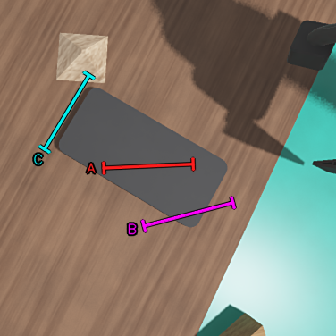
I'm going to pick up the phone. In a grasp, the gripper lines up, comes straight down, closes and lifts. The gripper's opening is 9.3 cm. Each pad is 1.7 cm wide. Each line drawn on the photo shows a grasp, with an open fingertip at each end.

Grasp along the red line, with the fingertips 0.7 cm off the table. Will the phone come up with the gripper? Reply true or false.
false
